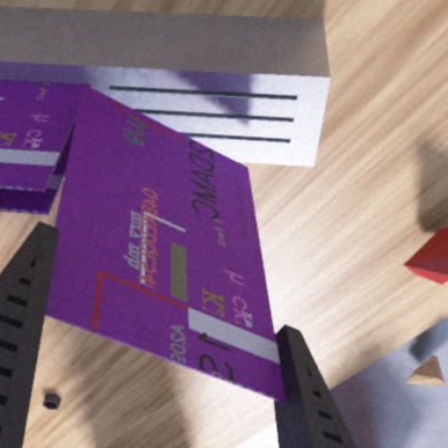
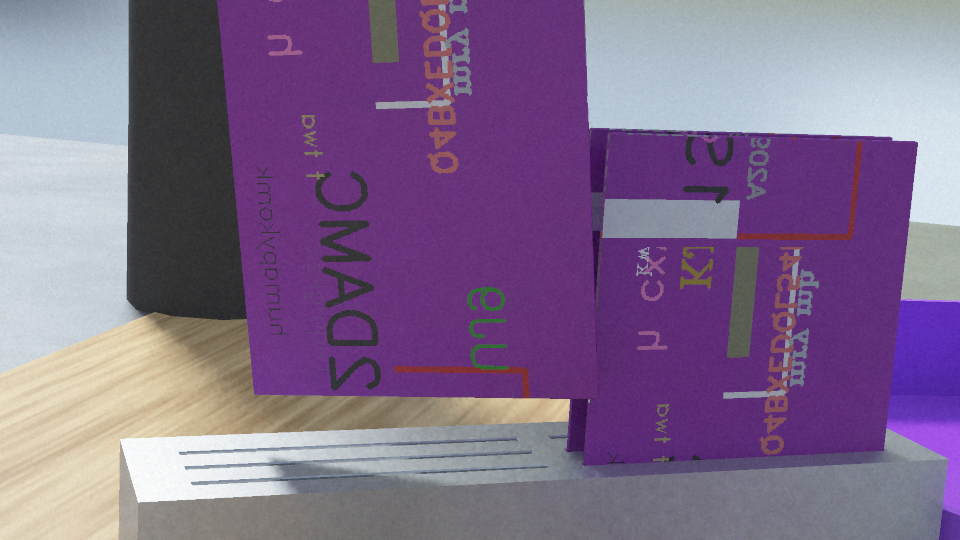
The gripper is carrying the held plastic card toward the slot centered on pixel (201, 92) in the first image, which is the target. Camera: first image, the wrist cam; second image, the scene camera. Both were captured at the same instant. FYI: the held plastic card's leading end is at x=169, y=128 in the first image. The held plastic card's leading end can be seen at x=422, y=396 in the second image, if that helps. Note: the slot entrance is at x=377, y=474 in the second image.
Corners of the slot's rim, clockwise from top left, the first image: x=112, y=86, x=293, y=95, x=292, y=99, x=112, y=90
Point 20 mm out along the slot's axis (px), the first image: x=195, y=129
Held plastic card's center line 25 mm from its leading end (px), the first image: x=169, y=178
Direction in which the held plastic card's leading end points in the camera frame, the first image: [0.02, -0.69, 0.72]
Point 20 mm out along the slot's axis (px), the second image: x=383, y=343
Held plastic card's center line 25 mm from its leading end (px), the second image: x=412, y=236
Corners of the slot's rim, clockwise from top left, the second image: x=199, y=481, x=540, y=464, x=543, y=467, x=200, y=484
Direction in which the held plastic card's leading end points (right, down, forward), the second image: [0.05, 0.97, 0.23]
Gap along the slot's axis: 9.9 mm
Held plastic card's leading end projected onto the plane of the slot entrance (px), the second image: x=419, y=458
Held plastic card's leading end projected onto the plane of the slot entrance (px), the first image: x=173, y=110
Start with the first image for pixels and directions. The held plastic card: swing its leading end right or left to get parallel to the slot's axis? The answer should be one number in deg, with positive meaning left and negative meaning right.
-7
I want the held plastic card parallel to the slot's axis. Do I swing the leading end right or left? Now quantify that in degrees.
Right, 7°
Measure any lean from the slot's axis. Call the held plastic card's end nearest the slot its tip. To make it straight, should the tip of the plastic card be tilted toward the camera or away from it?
The tip should be tilted 2° toward the camera.
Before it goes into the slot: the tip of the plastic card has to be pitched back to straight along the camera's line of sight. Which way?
Toward the lens
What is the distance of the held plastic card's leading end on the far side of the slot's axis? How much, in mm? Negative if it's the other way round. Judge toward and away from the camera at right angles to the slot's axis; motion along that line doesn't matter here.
+7.5
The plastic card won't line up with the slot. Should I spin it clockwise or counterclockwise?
Spin it 30° counterclockwise.
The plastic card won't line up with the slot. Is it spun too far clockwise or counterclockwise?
It's spun 30° too far clockwise.
